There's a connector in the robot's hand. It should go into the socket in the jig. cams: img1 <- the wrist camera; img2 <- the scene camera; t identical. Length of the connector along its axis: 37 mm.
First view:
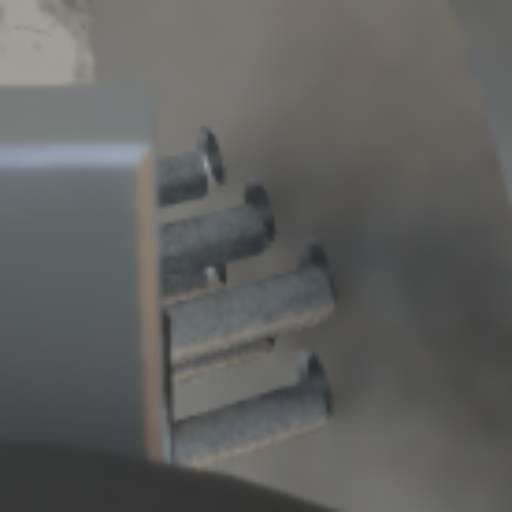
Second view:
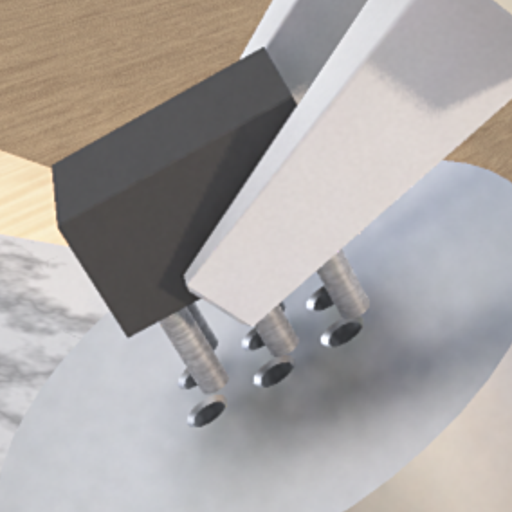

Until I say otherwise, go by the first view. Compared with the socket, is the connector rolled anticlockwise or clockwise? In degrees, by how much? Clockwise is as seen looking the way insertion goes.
0°

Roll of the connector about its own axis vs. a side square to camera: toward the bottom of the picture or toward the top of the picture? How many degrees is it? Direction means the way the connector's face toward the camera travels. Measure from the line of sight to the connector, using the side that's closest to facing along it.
Down, 36°

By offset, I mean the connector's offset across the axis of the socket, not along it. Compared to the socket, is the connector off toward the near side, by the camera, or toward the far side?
Toward the near side, 3.1 mm.

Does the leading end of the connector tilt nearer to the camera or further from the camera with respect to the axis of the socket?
Further

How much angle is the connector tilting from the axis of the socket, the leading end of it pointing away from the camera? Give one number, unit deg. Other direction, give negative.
3

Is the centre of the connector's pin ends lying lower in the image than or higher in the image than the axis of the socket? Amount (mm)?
Lower, 1.4 mm

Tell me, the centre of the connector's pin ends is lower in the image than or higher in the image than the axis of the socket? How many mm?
Lower, 1.4 mm
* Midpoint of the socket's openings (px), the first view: (259, 267)
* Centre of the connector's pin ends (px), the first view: (253, 284)
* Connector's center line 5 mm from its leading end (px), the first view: (205, 297)
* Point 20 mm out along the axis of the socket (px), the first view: (61, 317)
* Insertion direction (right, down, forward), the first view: [0.91, -0.22, 0.36]
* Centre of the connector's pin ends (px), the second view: (278, 329)
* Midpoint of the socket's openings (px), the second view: (267, 352)
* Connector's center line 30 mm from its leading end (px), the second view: (186, 171)
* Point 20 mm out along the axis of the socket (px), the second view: (201, 255)
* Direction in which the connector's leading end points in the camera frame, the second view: [0.47, 0.77, 0.43]
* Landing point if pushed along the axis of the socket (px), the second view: (285, 339)
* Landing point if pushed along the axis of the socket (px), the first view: (274, 278)

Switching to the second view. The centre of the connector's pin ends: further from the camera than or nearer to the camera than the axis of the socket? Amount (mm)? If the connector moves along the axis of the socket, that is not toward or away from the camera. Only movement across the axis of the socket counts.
Further, 0.3 mm
